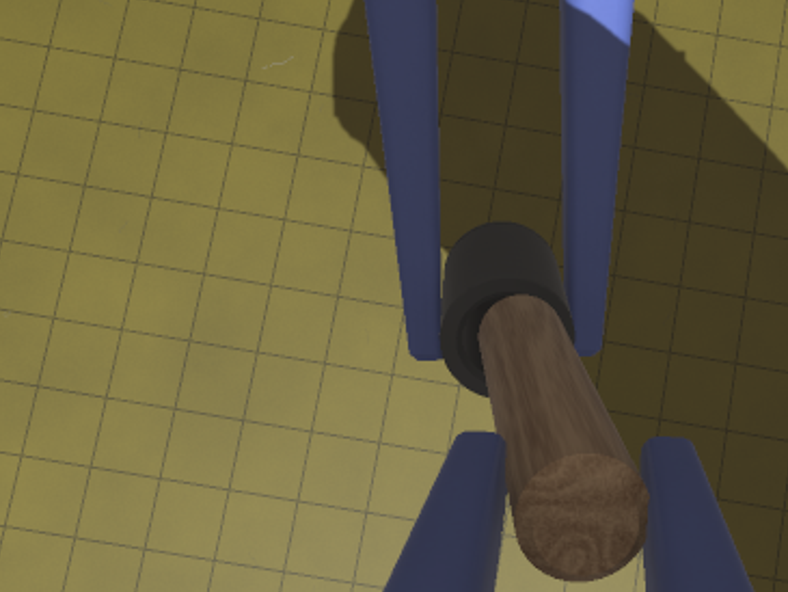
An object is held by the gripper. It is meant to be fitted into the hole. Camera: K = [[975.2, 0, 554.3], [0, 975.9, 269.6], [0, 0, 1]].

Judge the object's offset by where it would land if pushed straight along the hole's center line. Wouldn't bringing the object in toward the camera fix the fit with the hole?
No
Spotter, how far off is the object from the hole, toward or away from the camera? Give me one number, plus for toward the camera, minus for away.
+2 mm
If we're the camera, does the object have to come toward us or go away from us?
away from us
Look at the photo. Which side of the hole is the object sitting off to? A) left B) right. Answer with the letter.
B
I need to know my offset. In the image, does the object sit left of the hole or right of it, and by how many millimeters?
Right of it, 3 mm
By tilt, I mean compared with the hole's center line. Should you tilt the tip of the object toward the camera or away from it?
toward
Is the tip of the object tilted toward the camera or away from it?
away
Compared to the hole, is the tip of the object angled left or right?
Left.
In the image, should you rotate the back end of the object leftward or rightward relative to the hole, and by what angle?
Leftward, 3.1°
